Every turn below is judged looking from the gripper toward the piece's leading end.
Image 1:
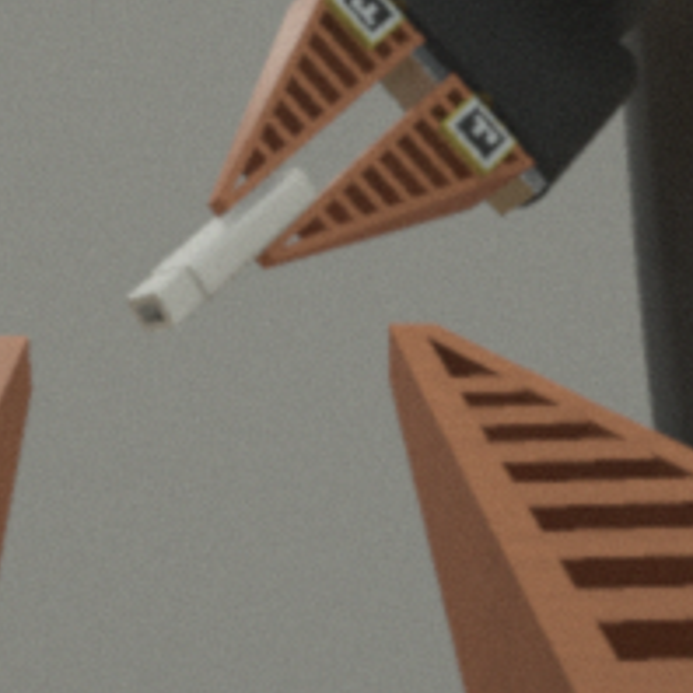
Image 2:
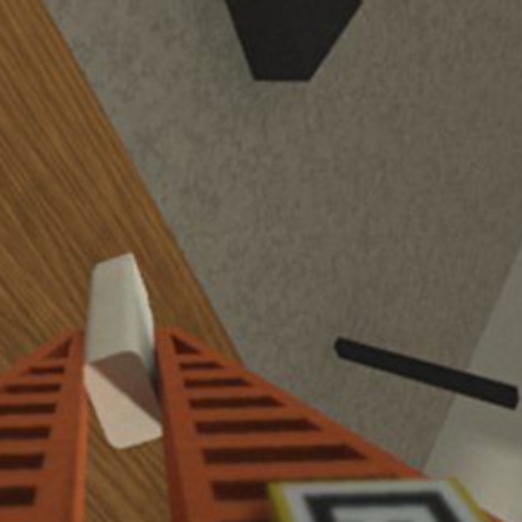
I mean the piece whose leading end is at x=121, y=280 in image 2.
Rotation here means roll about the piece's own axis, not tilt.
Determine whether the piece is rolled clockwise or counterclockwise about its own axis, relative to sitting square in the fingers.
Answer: Counterclockwise
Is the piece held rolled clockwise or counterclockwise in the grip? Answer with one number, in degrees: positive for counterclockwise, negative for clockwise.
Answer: +18
